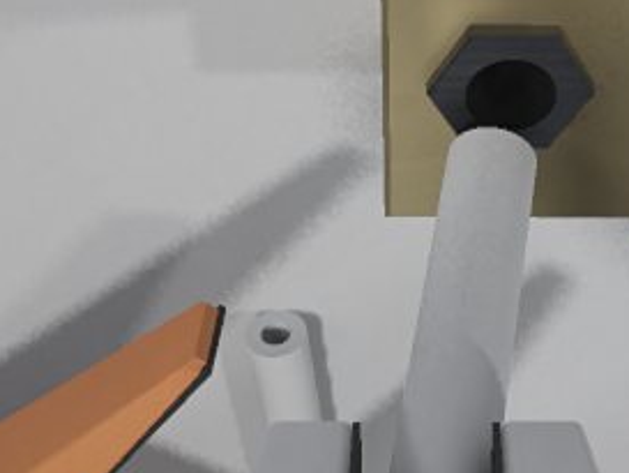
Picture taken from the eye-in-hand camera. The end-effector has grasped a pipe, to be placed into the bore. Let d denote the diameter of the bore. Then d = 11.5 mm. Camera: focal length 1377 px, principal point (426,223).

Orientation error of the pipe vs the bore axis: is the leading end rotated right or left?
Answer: Right
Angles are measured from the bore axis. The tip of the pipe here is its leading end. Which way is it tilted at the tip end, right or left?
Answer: right
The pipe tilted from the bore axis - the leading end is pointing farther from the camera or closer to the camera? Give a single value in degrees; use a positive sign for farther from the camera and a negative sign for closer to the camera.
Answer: -4
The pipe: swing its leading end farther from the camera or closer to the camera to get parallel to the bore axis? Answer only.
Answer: Farther
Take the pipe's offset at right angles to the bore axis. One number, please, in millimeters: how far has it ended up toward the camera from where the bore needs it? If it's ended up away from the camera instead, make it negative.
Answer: -6.6 mm
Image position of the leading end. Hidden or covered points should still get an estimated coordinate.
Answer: (492,159)
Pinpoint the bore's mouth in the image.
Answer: (510,96)
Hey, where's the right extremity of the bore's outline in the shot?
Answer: (556,93)
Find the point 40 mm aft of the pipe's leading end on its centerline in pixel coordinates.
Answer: (450,429)
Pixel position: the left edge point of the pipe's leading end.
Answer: (448,157)
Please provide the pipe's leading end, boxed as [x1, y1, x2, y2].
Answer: [448, 127, 536, 189]
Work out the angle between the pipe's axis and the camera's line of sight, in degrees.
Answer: 47°
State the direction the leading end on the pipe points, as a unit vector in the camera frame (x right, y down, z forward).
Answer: [0.14, -0.75, 0.64]
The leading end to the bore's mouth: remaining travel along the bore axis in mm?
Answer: 4.2 mm
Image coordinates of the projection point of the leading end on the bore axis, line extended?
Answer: (512,117)
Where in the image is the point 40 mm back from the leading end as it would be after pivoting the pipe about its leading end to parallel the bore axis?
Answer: (505,414)
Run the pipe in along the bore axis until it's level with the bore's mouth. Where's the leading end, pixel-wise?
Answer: (491,137)
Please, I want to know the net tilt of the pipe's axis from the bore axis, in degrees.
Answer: 10°
